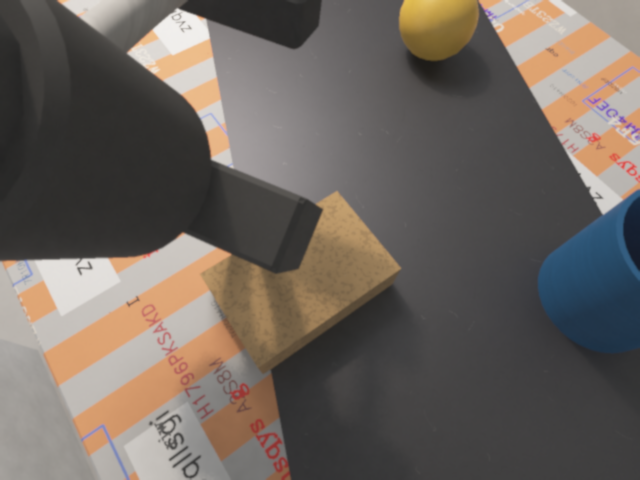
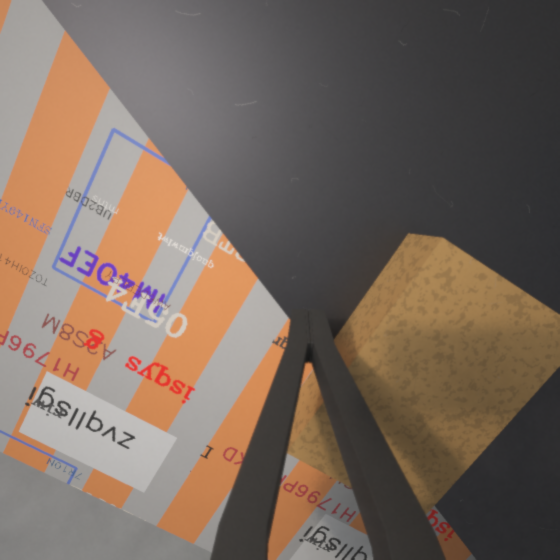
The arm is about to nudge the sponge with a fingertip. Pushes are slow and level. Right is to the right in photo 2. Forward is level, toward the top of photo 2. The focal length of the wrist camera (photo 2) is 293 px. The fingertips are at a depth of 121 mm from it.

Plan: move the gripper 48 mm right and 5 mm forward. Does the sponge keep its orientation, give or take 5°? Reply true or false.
false

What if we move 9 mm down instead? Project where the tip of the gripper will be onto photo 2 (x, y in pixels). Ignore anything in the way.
(306, 312)

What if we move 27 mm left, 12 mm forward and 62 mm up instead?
(195, 366)

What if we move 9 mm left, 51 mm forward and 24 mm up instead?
(285, 184)
